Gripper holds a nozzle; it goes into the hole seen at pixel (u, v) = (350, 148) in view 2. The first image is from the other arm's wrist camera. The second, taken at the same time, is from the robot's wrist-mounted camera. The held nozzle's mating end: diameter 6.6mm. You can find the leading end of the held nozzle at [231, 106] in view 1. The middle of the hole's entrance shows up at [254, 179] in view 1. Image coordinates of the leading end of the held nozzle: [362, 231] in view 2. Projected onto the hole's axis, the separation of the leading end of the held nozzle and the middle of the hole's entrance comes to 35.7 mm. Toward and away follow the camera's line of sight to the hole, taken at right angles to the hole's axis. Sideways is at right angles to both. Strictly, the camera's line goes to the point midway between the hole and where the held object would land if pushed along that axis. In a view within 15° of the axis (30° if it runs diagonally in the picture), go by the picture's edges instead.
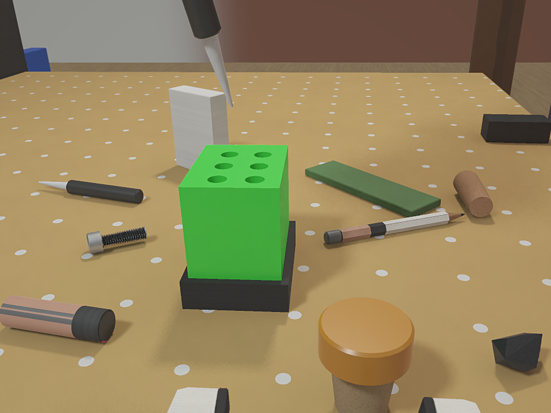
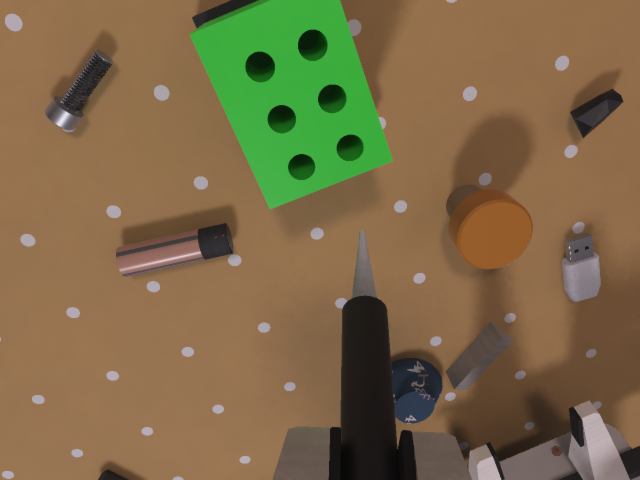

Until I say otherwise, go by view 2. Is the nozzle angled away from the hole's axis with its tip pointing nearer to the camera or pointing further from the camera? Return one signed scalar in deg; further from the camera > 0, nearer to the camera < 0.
-9
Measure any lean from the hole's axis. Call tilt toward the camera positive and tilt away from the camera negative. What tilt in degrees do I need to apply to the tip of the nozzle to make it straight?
-9°
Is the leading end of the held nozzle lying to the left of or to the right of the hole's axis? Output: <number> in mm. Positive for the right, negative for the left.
-7
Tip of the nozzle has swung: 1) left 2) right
2
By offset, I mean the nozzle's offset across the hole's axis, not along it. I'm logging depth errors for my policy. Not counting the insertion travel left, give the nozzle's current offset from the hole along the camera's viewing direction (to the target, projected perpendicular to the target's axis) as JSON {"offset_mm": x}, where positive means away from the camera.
{"offset_mm": 11}
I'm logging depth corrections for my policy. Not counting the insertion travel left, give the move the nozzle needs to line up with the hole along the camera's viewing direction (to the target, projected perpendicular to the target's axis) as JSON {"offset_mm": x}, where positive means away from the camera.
{"offset_mm": -11}
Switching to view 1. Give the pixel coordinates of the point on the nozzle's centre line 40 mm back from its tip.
[198, 4]
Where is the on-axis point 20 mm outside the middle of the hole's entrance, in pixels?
[252, 136]
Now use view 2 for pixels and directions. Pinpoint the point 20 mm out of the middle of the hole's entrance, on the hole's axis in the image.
[360, 167]
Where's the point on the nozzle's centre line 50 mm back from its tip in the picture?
[366, 384]
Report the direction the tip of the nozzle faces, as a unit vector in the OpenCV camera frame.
[0.04, -0.62, 0.78]
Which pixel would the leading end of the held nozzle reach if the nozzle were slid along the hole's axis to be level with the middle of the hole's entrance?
[344, 186]
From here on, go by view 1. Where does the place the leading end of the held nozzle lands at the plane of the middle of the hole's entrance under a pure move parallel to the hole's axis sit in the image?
[236, 189]
